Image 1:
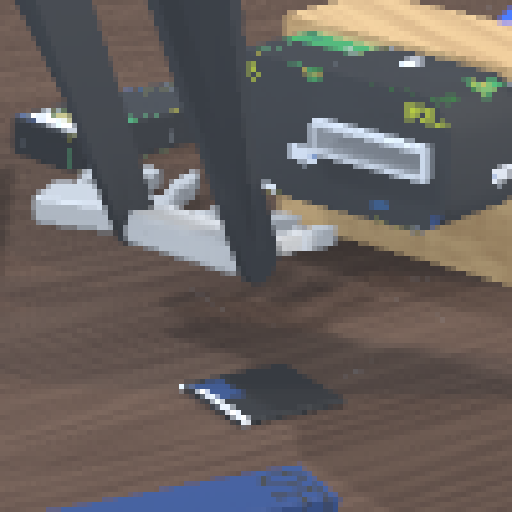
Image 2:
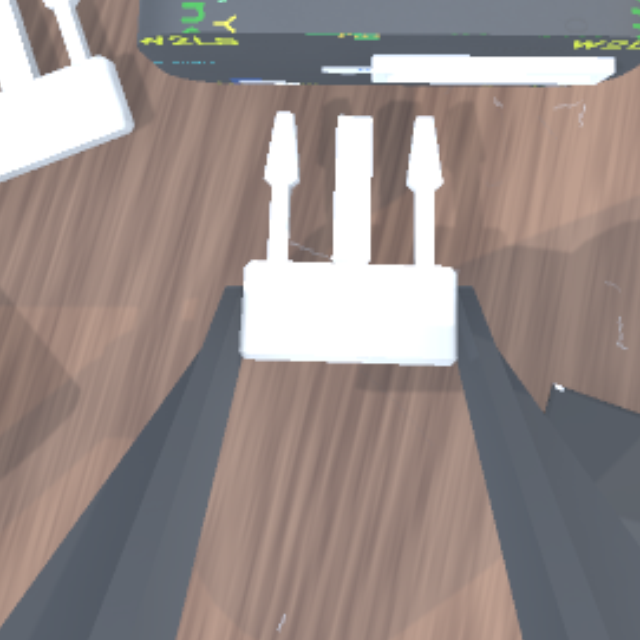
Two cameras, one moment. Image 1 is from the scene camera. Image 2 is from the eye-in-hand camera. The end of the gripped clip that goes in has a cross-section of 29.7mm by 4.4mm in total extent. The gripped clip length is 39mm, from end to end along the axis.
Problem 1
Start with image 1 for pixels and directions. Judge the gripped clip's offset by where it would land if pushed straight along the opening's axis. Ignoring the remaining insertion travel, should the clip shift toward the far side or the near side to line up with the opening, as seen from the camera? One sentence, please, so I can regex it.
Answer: It should shift toward the near side.
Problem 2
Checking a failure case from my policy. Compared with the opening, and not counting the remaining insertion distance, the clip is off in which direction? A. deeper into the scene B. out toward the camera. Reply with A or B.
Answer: A
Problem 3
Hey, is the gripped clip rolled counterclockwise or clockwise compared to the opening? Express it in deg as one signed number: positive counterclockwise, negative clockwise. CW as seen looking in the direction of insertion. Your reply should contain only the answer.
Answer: 0
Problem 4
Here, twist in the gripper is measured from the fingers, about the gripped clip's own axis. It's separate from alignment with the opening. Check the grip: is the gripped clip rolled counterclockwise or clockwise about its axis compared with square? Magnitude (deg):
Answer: 0°
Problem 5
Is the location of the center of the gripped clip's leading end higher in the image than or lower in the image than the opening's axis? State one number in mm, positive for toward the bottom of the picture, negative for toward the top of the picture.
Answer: 10
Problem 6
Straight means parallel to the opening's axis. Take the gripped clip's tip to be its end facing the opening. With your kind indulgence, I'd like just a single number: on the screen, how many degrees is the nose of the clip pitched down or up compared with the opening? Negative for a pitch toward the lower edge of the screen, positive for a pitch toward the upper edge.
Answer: -6°
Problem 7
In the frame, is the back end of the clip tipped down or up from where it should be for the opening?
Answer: up
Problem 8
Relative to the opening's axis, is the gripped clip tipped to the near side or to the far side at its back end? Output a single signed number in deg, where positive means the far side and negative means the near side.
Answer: -2
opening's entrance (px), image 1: (366, 151)
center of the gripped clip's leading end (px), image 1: (292, 222)
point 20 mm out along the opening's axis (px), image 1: (311, 169)
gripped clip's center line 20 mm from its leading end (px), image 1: (235, 233)
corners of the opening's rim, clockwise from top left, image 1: (315, 127), (420, 154), (419, 176), (314, 148)
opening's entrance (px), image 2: (489, 78)
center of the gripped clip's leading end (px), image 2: (355, 118)
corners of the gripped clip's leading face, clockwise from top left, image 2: (276, 112), (434, 117), (431, 123), (278, 118)
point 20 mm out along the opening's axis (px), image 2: (493, 218)
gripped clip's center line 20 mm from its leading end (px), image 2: (351, 236)
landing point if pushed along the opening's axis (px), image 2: (355, 102)
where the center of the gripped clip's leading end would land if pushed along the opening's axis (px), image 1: (299, 220)
